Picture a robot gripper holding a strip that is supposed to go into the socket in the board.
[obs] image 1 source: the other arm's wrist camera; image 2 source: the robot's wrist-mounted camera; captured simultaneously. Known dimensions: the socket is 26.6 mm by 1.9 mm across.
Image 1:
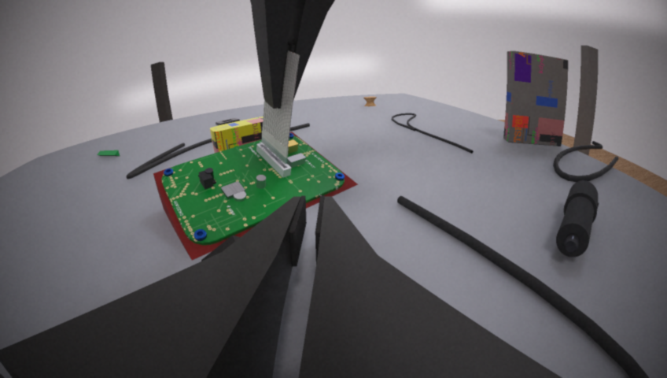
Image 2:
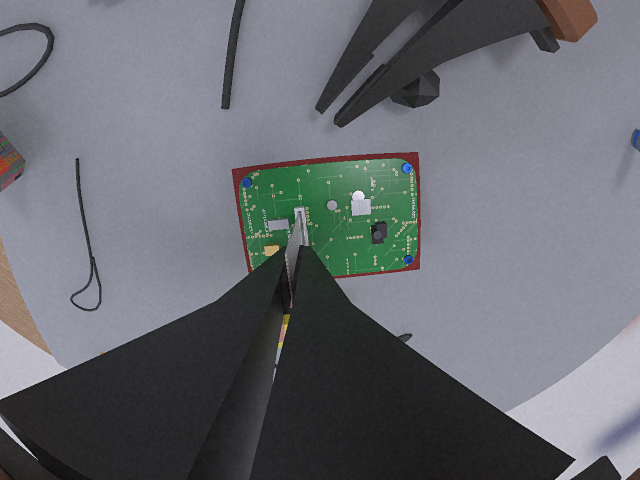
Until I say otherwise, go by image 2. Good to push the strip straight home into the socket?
Yes. It's lined up and straight, so push it straight in.
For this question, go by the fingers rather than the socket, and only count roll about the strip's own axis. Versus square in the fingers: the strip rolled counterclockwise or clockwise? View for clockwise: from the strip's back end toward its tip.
counterclockwise
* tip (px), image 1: [273, 152]
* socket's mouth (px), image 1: [273, 155]
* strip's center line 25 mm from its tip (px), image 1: [276, 112]
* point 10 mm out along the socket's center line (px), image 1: [274, 140]
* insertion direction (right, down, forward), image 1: [-0.18, 0.76, 0.63]
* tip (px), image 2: [301, 238]
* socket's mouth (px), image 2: [302, 236]
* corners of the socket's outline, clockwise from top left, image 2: [297, 211], [301, 211], [307, 261], [303, 261]
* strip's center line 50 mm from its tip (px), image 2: [293, 281]
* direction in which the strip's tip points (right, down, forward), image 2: [0.00, -0.29, 0.96]
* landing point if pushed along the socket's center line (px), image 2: [301, 237]
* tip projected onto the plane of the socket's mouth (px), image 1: [273, 155]
